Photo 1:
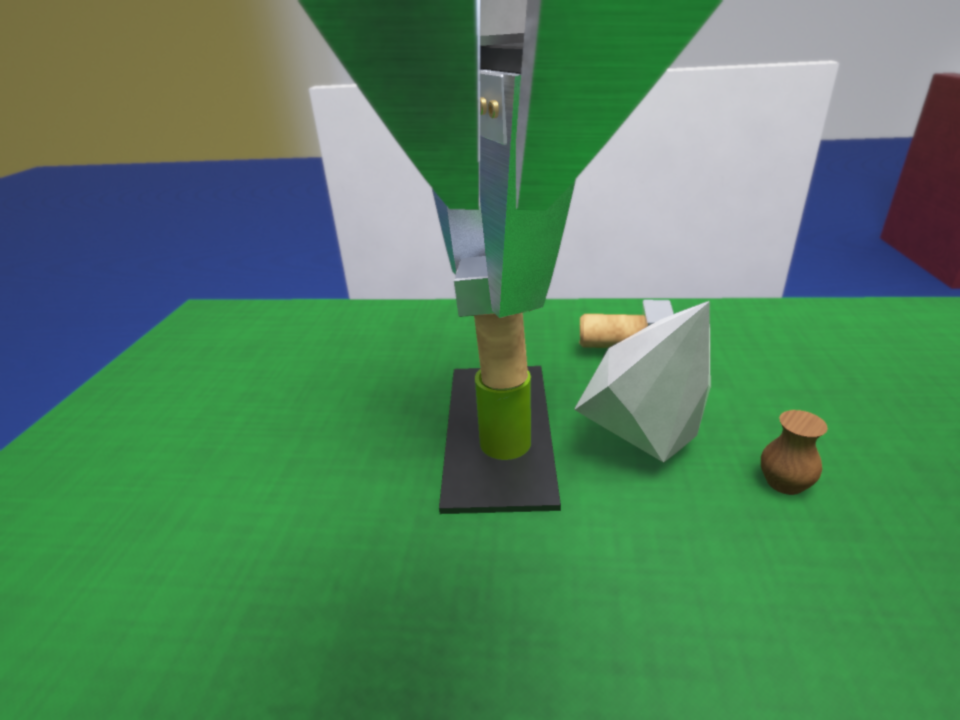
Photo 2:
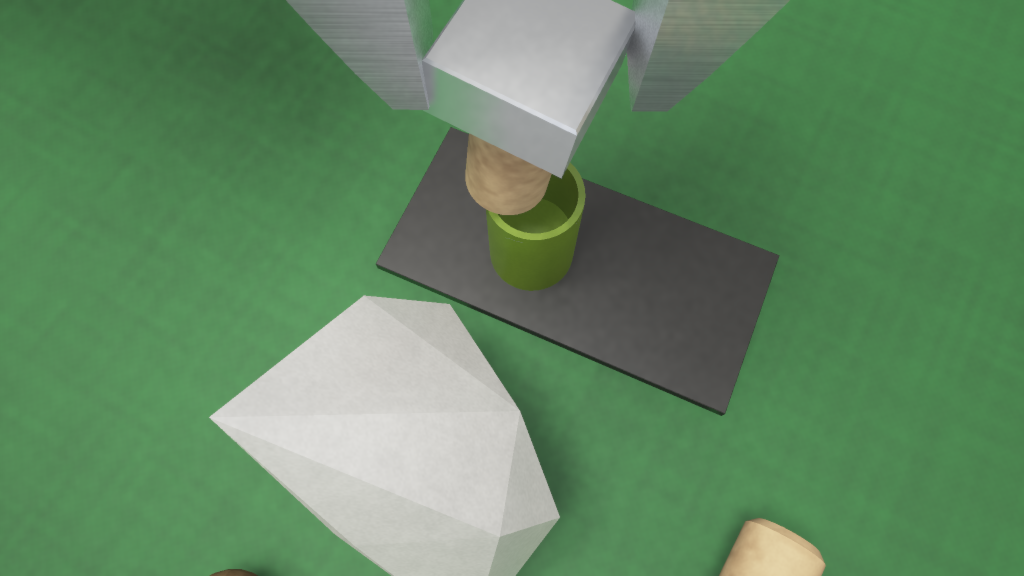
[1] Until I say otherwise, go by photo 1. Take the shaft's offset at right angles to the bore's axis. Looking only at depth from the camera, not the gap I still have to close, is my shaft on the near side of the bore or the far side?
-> It's on the near side.
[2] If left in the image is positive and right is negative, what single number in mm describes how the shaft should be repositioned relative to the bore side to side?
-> +1.1 mm
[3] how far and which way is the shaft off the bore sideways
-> 1.1 mm right
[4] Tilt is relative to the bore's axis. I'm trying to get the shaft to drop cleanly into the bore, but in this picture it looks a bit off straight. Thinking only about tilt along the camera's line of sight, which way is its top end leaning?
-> Away from the camera
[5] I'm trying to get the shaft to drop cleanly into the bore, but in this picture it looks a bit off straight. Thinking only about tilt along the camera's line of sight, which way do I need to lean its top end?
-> Toward the camera
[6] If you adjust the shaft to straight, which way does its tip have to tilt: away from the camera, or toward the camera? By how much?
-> Away from the camera, 6 degrees
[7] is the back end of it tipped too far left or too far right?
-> left
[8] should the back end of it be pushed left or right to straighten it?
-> right
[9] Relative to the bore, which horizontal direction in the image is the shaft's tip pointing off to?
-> Right
